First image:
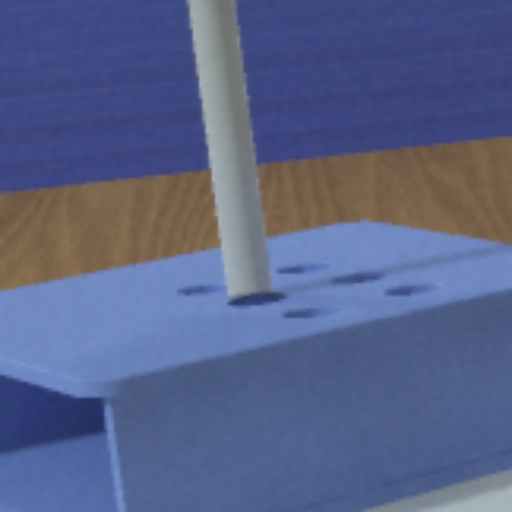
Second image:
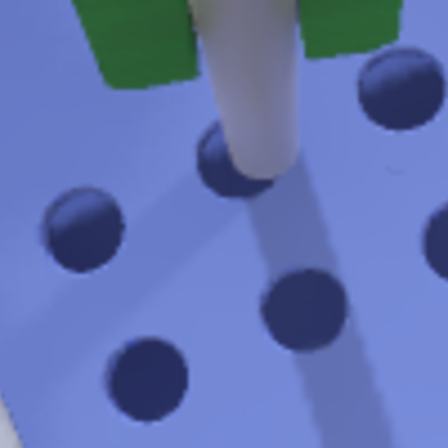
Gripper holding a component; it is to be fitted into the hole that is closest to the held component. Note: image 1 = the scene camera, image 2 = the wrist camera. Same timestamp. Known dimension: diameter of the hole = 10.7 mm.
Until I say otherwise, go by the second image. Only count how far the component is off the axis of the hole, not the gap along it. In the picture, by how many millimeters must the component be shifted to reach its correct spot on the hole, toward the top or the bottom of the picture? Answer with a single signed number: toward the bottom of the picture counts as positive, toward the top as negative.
+0.9 mm
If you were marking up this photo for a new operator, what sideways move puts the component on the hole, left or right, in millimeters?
Left, 3.3 mm
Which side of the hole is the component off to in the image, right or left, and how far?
Right, 3.3 mm
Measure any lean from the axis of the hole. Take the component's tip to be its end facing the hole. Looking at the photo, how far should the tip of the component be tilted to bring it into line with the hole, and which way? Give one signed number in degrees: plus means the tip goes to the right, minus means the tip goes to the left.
7°
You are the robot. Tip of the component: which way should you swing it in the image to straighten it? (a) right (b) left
a
